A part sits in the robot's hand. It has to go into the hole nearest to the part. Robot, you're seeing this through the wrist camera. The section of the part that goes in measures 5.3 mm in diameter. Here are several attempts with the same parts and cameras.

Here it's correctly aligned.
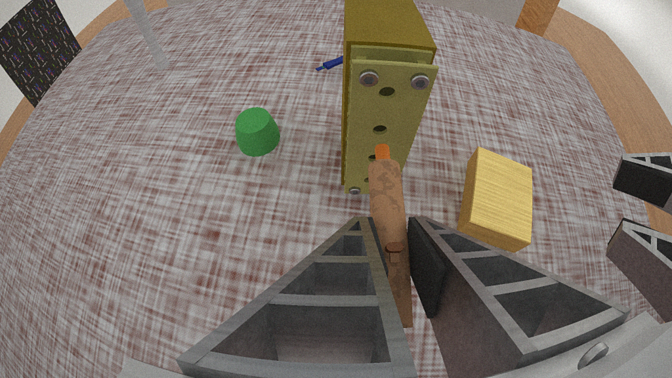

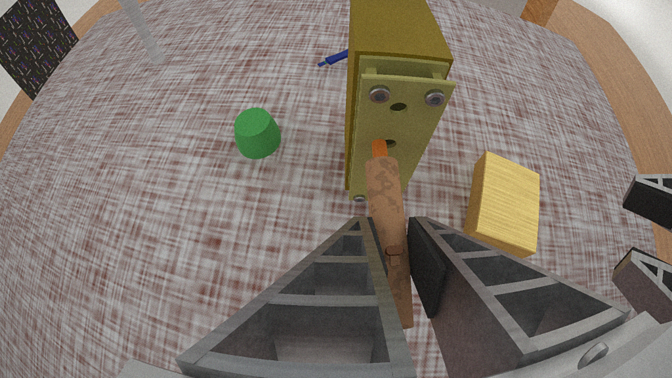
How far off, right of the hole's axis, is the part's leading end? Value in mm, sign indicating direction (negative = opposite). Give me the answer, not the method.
-3.5
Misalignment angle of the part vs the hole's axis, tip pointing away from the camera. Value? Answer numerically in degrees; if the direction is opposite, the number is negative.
-2.7
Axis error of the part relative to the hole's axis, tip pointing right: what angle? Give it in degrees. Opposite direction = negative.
-1.9
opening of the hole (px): [388, 143]

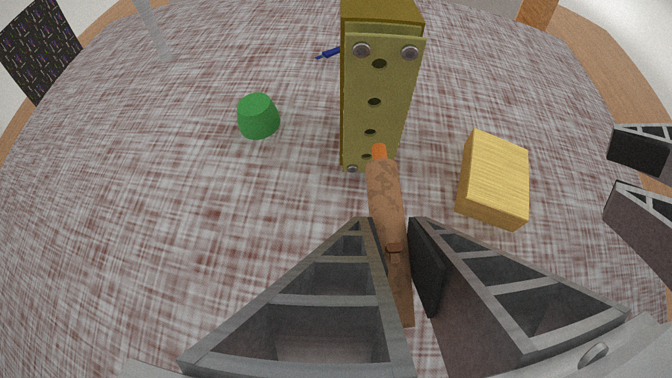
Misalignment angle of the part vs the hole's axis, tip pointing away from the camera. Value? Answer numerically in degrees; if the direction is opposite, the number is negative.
-1.1
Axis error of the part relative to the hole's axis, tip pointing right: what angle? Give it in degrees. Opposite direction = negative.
-1.7
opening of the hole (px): [374, 102]
